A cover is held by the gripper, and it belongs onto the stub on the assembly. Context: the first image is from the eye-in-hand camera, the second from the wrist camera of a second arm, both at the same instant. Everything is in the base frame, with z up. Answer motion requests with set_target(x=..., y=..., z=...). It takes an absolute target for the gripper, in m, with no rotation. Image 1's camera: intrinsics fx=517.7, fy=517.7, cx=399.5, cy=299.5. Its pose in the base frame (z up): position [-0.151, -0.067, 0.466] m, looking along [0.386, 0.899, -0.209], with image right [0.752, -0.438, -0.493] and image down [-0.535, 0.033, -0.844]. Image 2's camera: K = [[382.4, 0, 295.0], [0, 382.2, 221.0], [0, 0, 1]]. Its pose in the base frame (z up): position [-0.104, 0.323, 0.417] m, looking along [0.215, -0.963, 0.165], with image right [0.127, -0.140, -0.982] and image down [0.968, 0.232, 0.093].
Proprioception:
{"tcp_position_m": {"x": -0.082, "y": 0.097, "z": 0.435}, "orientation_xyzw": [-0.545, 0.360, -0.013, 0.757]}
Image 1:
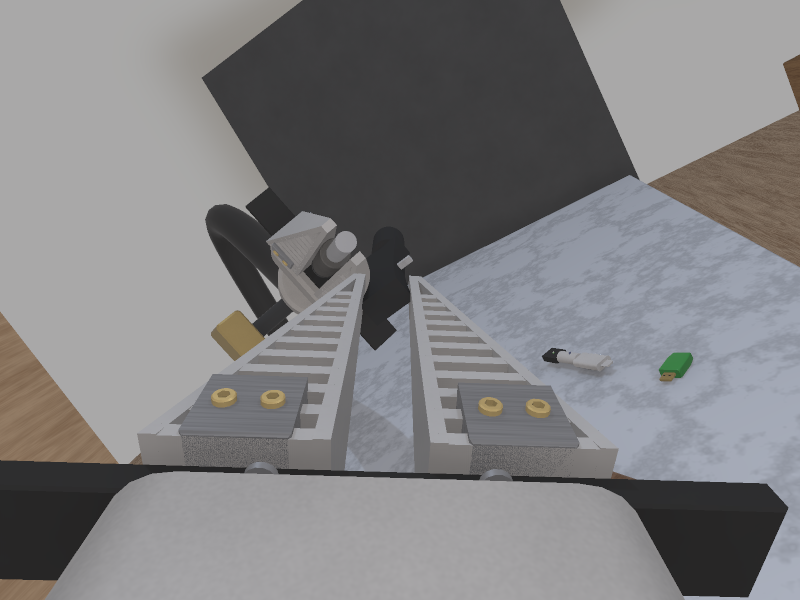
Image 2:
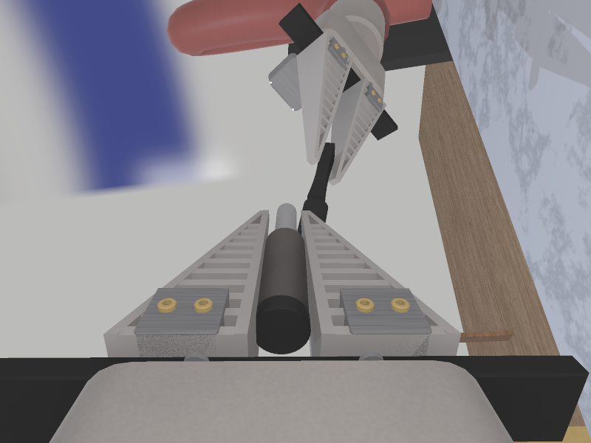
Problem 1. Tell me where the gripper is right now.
{"x": -0.082, "y": 0.097, "z": 0.435}
